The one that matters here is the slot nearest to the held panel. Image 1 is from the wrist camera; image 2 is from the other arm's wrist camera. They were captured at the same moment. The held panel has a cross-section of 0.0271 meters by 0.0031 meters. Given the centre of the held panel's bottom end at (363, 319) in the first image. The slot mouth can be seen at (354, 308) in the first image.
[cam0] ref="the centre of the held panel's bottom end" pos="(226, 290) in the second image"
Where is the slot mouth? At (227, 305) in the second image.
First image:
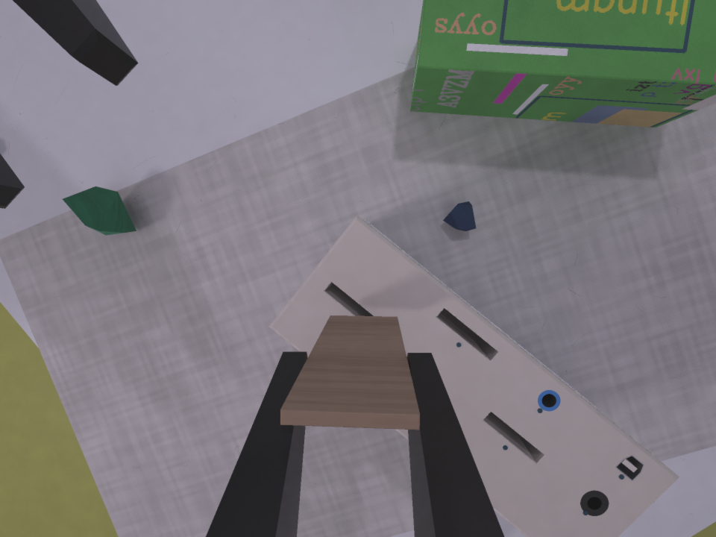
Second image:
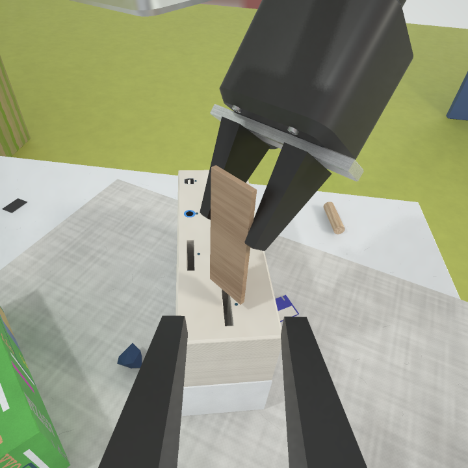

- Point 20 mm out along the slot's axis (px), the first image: (349, 318)
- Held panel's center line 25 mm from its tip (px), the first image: (361, 337)
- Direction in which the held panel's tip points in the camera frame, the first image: [0.05, -0.11, 0.99]
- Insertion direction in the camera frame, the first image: [0.08, -0.09, 0.99]
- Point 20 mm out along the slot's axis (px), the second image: (228, 284)
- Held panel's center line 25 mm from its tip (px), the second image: (228, 261)
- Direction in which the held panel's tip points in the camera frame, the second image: [-0.05, 0.75, 0.66]
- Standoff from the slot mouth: 7.4 mm
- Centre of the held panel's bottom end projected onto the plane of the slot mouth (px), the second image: (225, 297)
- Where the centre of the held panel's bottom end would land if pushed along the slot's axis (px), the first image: (364, 315)
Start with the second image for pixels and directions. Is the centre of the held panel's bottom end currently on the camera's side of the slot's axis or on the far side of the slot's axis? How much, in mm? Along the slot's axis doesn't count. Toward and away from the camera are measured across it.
5.4 mm to the far side
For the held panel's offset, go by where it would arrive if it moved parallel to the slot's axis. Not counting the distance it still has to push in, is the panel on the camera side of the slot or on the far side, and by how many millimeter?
On the far side, 5.4 mm.
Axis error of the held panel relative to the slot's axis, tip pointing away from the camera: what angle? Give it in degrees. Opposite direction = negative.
-2
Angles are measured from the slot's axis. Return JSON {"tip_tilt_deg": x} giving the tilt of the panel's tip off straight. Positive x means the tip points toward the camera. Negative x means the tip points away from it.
{"tip_tilt_deg": 2}
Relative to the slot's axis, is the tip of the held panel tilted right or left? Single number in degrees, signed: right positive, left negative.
0
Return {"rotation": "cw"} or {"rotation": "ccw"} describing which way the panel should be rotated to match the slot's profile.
{"rotation": "cw"}
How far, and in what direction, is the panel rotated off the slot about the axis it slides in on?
38 degrees counterclockwise
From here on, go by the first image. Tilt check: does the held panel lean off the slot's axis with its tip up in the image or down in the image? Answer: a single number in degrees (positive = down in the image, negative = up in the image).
-1
